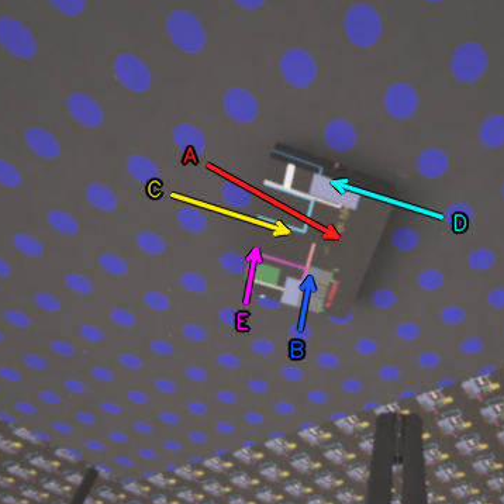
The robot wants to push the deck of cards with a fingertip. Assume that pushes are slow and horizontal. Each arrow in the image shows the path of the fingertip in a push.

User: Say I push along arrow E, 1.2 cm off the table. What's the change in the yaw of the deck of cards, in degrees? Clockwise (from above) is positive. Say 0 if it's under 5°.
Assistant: 19

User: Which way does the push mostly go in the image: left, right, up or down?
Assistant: up

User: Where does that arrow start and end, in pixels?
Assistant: From [245, 302] to [256, 249]
